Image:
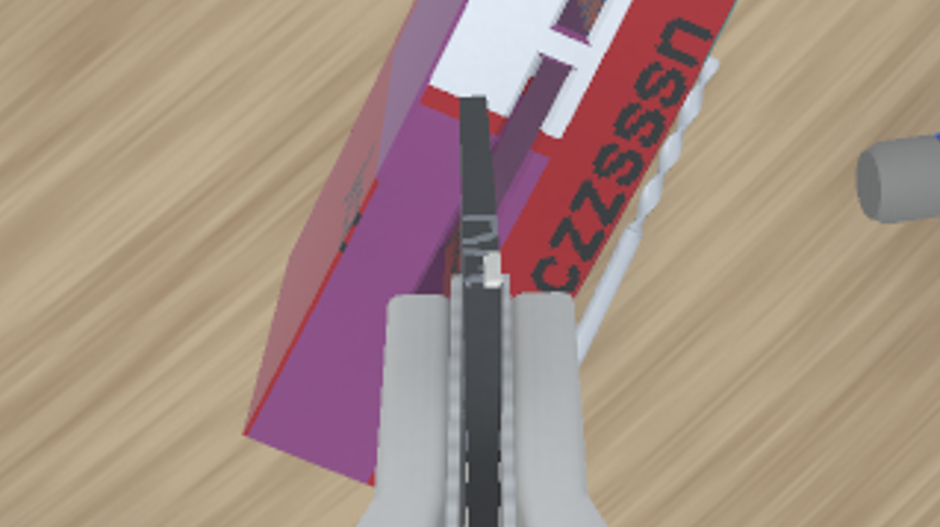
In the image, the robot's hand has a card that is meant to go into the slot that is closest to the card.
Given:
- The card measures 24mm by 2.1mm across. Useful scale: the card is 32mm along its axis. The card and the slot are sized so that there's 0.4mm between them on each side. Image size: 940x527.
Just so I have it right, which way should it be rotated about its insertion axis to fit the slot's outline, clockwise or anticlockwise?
Clockwise
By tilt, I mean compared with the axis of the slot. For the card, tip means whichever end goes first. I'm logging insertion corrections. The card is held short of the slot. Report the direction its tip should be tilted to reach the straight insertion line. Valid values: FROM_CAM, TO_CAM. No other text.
TO_CAM
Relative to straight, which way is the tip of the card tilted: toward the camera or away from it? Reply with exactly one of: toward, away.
away
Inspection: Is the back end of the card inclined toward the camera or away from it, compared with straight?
The back end is inclined 2° toward the camera.
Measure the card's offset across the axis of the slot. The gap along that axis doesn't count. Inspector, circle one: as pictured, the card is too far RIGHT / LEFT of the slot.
Left
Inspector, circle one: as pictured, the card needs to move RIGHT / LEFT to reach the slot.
Right
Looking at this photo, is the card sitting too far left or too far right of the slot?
It's sitting too far left.
